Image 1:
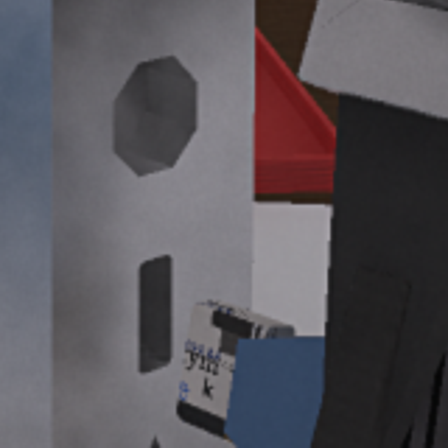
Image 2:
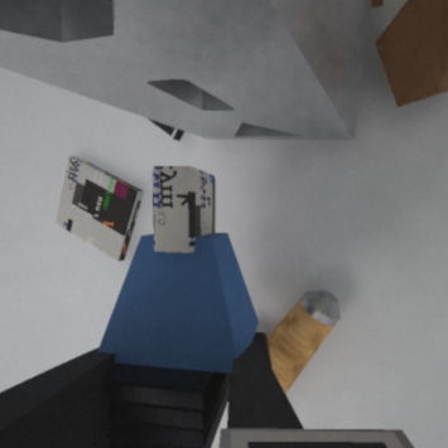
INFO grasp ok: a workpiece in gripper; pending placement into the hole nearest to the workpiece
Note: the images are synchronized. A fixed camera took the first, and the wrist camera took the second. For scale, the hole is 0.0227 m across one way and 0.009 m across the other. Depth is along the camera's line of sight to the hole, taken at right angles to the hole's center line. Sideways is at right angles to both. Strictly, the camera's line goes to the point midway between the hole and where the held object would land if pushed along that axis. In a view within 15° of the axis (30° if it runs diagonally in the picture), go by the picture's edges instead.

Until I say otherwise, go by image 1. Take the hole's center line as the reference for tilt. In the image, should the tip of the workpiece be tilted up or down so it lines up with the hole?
up

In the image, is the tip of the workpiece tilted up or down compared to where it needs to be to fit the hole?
down

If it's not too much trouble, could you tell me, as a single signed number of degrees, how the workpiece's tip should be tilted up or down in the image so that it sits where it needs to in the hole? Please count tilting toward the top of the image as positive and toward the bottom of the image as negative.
+3°

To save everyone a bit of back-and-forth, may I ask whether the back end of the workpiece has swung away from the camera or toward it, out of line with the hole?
Away

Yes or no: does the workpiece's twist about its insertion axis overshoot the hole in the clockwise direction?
Yes

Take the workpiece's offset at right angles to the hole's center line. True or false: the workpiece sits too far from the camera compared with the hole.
False

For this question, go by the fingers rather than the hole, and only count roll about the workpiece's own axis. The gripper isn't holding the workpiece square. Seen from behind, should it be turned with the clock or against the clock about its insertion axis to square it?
It should be turned with the clock.

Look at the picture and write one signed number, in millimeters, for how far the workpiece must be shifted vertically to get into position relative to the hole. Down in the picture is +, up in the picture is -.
-4.1 mm
